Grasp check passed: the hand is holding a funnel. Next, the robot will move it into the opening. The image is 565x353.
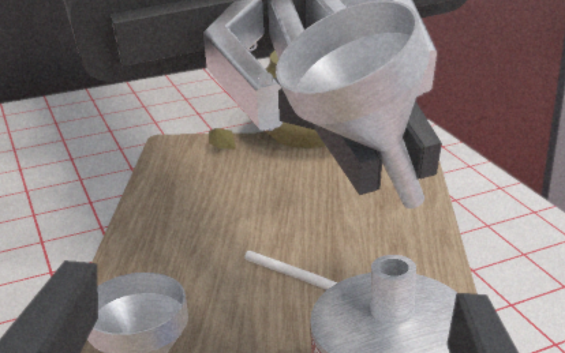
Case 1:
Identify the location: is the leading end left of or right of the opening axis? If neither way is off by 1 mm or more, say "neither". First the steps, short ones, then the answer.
Leading end at (413, 200), opening at (393, 267)
Gap along the axis ≈ 28.1 mm
Pushed straight in, it lands at (410, 274)
Its miss has a component of 16.8 px right
Scale that way ≈ 3.02 px/mm
Offset = 16.8 / 3.02 = 5.6 mm
Answer: Right
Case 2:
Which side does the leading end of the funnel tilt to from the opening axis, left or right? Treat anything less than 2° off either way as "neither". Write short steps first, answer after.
Leading end at (413, 200)
50 mm back along its center line: (356, 71)
If it were straight, that would be at (421, 44)
The difference has a component of 62.6 px left
At about 3.66 px/mm, that's 62.6 / 3.66 = 17.1 mm
Its rear end leans asin(17.1 / 50) = 20° that way, so its leading end points right
Answer: Right
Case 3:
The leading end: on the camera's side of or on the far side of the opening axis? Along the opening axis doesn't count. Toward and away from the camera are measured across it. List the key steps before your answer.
Leading end at (413, 200), opening at (393, 267)
Gap along the axis ≈ 28.1 mm
Pushed straight in, it lands at (410, 274)
Its miss has a component of 6.2 px towards the camera
Scale that way ≈ 1.72 px/mm
Offset = 6.2 / 1.72 = 3.6 mm
Answer: Camera's side
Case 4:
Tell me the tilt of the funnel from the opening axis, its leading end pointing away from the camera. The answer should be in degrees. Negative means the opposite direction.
13
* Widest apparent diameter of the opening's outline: 30 px
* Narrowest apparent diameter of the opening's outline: 17 px
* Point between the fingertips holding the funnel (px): (400, 169)
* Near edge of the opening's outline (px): (393, 275)
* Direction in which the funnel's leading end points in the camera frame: [0.37, 0.67, 0.64]
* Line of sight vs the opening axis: 55°
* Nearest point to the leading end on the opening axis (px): (396, 194)
